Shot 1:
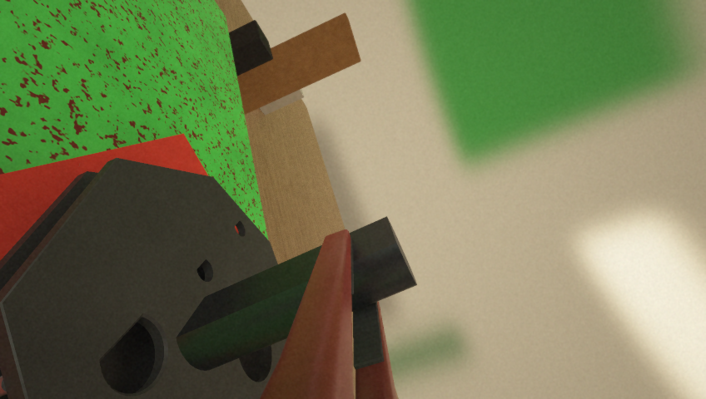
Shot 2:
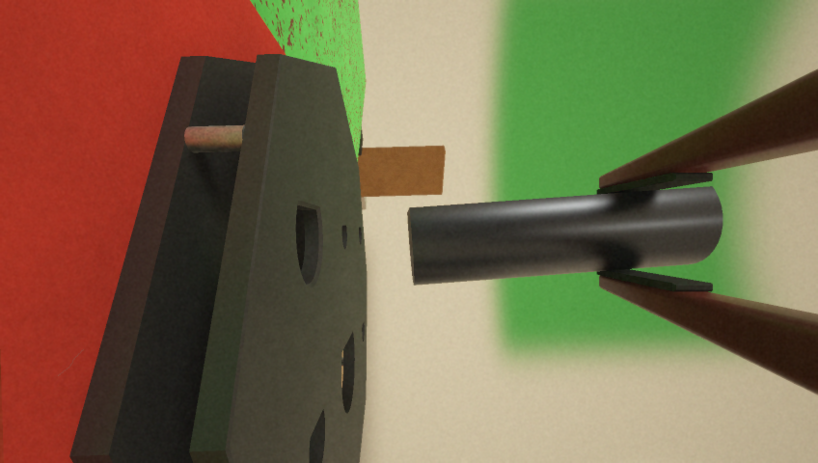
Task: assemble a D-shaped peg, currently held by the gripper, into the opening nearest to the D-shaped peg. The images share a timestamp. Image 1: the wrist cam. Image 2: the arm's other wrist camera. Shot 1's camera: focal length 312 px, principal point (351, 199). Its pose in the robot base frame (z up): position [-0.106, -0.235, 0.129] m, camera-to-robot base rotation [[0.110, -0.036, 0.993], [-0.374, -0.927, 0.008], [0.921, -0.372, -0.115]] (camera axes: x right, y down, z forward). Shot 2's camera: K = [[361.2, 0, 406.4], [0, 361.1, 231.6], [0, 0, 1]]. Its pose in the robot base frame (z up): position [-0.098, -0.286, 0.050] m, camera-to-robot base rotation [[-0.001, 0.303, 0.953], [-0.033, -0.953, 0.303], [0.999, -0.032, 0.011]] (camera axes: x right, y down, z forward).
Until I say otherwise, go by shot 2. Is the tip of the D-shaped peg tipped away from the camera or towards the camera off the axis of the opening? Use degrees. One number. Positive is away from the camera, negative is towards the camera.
-0.8
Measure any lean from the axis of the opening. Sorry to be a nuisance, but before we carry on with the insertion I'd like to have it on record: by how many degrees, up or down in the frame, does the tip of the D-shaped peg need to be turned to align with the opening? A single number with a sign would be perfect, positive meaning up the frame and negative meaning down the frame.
+2.3°
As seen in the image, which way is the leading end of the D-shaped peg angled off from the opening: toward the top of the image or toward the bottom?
bottom
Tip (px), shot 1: (203, 330)
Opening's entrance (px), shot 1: (137, 351)
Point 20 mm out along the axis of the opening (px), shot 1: (185, 333)
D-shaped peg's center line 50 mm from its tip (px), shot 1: (330, 276)
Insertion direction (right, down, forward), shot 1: [-0.92, 0.37, 0.12]
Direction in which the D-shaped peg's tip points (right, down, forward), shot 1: [-0.90, 0.41, 0.11]
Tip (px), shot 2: (410, 237)
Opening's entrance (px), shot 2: (311, 235)
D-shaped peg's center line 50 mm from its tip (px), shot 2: (591, 224)
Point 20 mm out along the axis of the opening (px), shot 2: (385, 232)
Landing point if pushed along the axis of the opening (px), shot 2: (311, 240)
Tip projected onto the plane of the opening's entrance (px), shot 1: (139, 354)
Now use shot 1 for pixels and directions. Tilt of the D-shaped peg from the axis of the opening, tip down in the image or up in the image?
Down
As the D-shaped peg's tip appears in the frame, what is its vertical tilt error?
Tip tilted down
